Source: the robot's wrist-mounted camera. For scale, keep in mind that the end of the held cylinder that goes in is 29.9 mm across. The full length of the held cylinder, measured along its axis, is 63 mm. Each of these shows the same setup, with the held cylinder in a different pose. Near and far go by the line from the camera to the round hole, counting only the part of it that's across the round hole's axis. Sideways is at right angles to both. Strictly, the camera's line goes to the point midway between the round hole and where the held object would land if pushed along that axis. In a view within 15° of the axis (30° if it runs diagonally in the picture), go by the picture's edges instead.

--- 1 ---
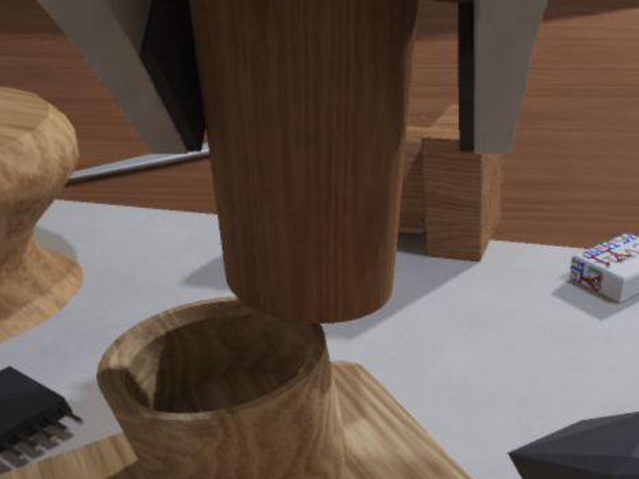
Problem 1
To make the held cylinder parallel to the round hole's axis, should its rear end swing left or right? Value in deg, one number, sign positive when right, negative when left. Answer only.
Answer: -9
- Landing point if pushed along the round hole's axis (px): [317, 304]

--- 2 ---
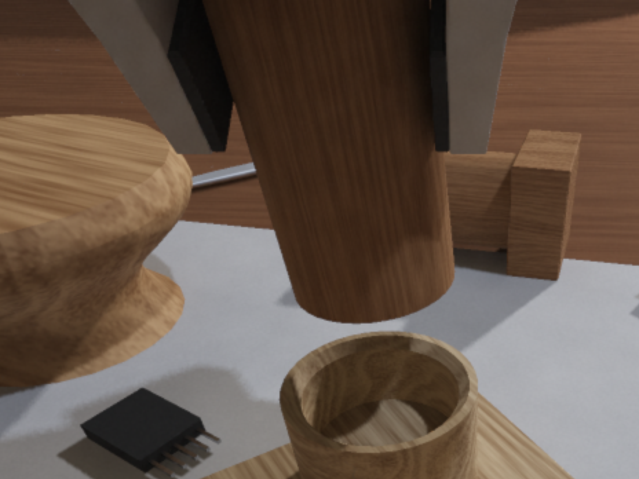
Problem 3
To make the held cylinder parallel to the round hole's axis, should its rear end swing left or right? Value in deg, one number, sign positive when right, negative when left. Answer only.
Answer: +4
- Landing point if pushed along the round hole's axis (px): [383, 351]

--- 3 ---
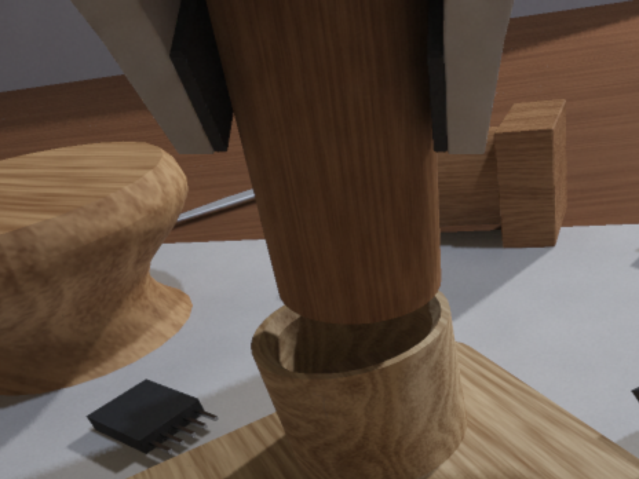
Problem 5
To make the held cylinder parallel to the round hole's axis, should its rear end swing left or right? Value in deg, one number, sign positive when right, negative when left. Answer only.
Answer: -6
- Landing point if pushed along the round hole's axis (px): [368, 312]

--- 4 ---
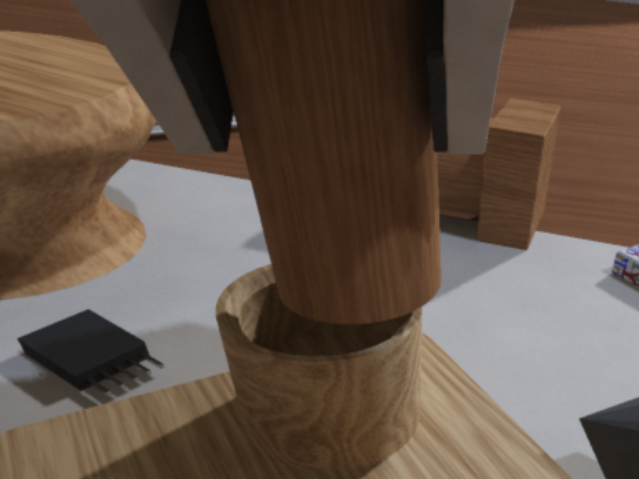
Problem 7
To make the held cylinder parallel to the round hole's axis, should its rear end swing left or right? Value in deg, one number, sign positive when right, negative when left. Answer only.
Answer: +4
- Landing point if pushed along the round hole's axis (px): [362, 304]
